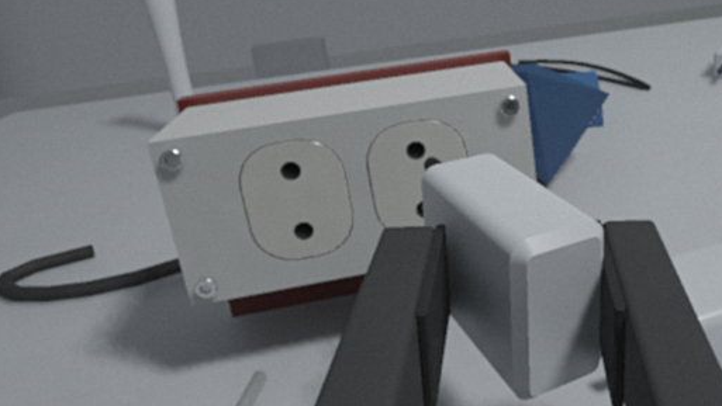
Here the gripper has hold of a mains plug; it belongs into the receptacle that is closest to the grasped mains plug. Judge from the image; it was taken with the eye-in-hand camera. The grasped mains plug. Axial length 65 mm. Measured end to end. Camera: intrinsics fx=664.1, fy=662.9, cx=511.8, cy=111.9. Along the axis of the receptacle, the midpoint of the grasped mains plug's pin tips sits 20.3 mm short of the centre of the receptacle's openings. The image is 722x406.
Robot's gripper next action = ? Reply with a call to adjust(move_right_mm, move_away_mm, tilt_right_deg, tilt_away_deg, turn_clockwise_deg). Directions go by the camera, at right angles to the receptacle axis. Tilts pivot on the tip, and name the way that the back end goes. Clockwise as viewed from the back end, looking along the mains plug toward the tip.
adjust(-2.6, 2.4, -18, -4, -4)
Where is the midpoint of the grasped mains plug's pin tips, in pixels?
(432, 196)
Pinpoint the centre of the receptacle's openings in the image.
(420, 180)
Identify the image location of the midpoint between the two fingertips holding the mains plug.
(519, 265)
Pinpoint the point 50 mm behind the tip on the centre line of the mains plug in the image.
(526, 281)
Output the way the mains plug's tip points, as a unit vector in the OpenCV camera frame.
[-0.49, -0.25, 0.84]
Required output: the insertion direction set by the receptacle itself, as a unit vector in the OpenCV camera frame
[-0.18, -0.25, 0.95]
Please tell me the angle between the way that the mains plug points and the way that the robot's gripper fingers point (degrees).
29 deg
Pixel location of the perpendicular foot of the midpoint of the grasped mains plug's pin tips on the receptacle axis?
(424, 206)
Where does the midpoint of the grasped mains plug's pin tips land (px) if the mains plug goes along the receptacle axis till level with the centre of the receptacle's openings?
(428, 171)
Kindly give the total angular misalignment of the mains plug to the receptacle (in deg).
19 deg
